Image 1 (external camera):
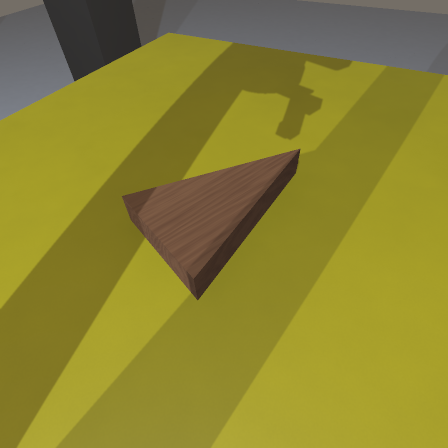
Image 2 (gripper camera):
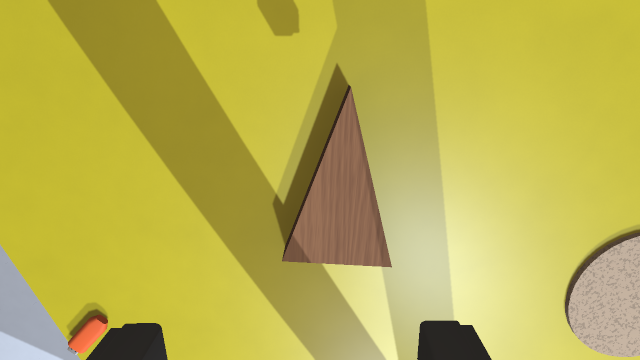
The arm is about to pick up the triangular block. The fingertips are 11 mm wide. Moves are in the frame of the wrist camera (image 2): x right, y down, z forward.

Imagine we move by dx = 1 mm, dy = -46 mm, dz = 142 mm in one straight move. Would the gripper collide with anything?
Yes.

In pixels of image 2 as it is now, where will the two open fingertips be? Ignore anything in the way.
(258, 177) and (362, 176)

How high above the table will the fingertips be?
-4 mm
